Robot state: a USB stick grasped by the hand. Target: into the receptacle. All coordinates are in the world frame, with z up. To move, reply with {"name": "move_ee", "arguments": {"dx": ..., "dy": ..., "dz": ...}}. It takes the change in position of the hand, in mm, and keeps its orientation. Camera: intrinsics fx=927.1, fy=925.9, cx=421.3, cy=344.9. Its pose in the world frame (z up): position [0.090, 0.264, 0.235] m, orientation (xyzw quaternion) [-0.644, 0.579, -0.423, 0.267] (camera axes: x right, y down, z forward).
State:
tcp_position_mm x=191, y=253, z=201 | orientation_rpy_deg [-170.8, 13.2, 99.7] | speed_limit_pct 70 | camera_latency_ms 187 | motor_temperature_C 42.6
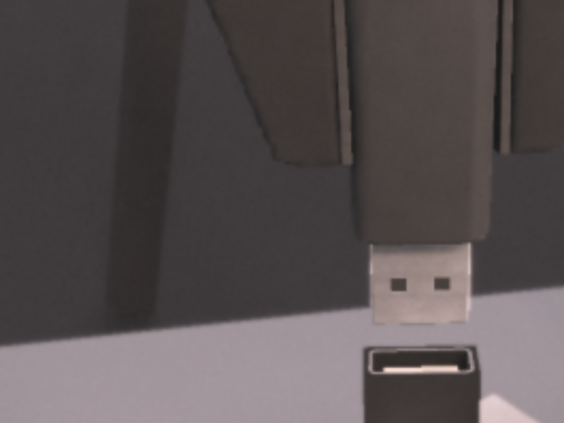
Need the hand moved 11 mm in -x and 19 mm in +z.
{"name": "move_ee", "arguments": {"dx": -11, "dy": 0, "dz": 19}}
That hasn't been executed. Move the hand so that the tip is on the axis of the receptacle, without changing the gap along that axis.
{"name": "move_ee", "arguments": {"dx": 0, "dy": 0, "dz": 0}}
